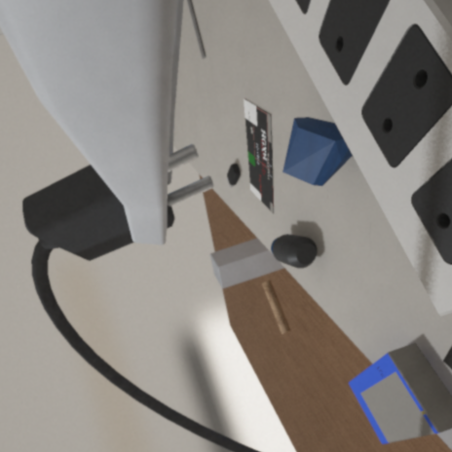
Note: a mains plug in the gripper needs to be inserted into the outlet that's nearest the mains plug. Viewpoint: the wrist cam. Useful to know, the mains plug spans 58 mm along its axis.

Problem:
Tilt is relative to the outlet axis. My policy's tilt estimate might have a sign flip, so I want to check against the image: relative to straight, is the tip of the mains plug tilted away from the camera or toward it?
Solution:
The tip is tilted toward the camera.
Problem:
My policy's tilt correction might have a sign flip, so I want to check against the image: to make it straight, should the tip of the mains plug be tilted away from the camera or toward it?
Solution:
The tip should be tilted away from the camera.
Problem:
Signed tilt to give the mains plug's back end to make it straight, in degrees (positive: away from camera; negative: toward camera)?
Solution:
-16.3°
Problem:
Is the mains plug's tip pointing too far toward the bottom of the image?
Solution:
No
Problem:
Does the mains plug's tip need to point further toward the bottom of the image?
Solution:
Yes
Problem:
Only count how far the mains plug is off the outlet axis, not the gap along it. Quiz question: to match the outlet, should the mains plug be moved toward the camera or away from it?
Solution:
Away from it
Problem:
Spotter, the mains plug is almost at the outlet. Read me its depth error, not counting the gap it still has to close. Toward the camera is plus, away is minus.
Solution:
+1.4 mm
